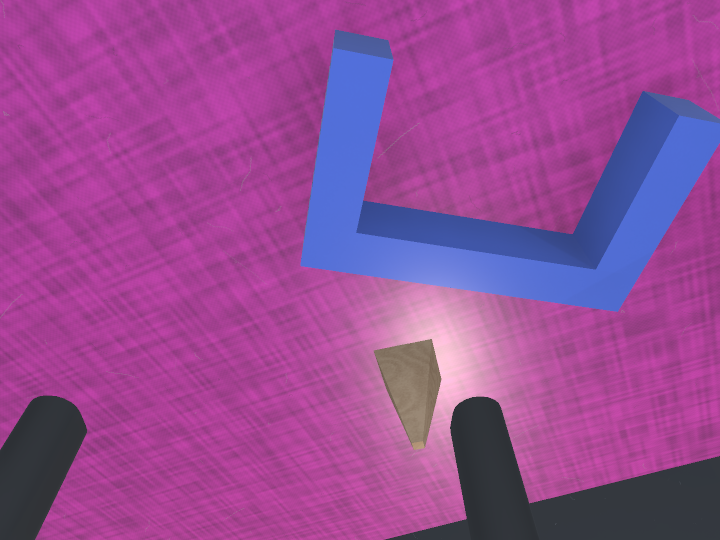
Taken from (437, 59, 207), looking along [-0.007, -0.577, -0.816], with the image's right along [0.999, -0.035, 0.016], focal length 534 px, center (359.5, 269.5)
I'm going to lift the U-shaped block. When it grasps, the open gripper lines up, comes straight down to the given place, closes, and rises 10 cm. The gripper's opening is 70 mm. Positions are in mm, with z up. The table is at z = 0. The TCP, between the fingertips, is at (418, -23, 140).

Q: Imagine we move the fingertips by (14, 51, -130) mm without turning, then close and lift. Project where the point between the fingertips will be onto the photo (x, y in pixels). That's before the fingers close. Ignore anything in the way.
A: (338, 4)

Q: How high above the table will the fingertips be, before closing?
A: 10 mm

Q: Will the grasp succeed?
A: No.
